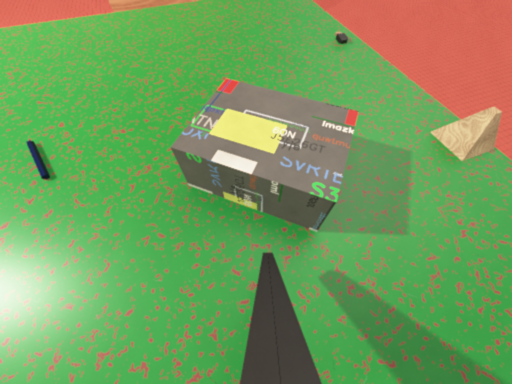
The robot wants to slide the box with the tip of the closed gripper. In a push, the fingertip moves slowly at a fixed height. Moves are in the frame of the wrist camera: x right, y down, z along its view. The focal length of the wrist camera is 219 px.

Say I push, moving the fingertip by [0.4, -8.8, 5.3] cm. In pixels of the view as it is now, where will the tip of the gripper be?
[268, 159]

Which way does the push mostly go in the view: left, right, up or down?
up

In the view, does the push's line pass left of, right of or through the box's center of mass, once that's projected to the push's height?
Through it

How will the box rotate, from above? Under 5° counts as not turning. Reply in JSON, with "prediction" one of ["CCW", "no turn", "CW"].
{"prediction": "no turn"}

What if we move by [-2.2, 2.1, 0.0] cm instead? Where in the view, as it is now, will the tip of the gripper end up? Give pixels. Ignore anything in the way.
[241, 282]

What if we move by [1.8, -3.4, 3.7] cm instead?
[283, 211]

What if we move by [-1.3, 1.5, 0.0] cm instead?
[251, 275]
